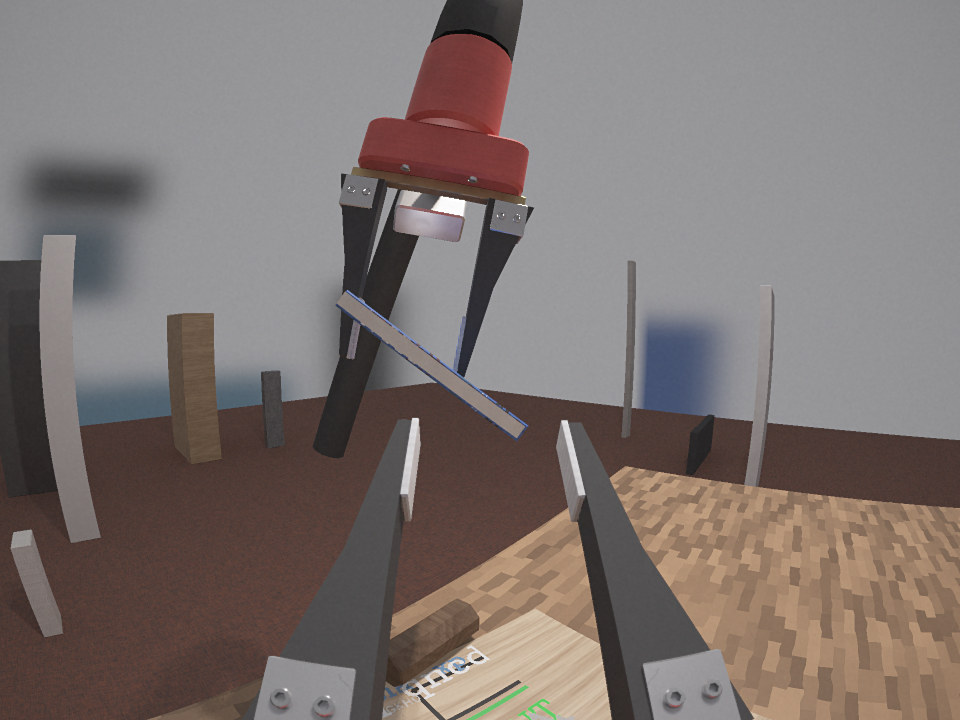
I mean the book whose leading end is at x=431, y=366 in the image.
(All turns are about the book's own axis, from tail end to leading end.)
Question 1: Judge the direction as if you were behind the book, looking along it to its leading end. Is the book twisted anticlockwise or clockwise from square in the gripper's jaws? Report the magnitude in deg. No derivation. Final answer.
anticlockwise, 27 degrees

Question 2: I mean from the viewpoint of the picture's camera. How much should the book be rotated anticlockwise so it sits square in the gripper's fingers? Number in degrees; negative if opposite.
27
